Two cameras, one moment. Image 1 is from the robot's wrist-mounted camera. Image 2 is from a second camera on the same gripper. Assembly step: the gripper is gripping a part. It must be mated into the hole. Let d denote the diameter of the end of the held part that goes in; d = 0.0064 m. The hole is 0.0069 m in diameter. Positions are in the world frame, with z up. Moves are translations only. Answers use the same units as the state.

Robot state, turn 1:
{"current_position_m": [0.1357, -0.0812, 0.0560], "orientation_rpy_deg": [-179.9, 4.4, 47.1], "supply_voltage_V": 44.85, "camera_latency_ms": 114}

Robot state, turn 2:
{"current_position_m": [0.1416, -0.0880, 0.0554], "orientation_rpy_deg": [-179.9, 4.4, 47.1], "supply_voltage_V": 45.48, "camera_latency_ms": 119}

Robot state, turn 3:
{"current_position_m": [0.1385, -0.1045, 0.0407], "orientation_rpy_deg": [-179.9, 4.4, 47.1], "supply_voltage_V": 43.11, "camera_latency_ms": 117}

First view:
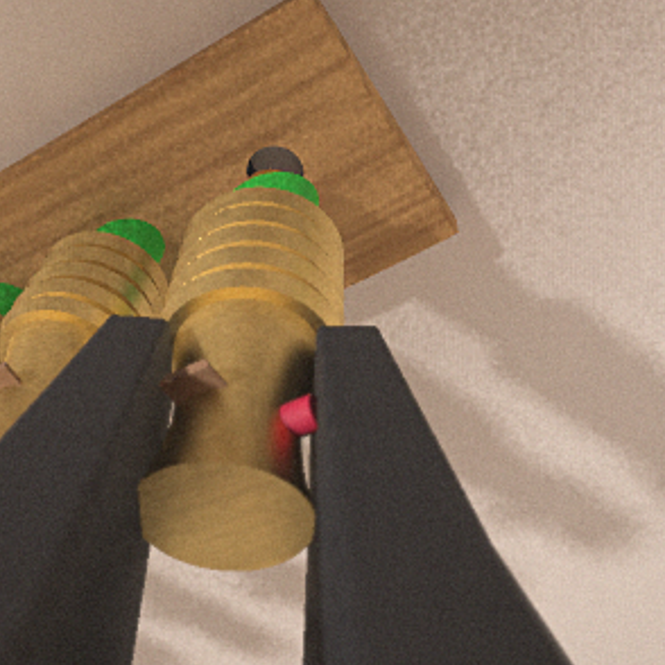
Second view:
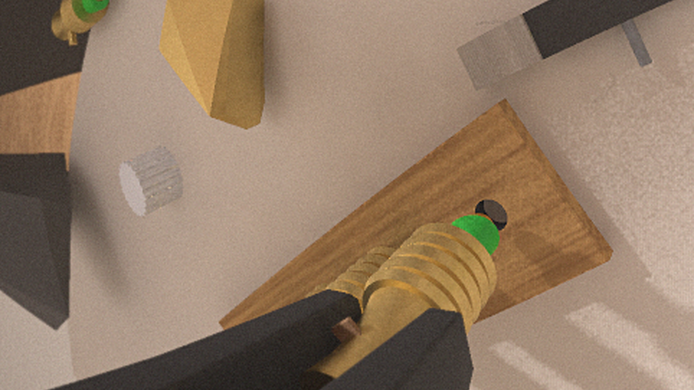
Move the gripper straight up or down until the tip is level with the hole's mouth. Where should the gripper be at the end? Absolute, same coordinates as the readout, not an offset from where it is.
[0.1385, -0.1045, 0.0364]

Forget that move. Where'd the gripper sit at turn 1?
[0.1357, -0.0812, 0.0560]
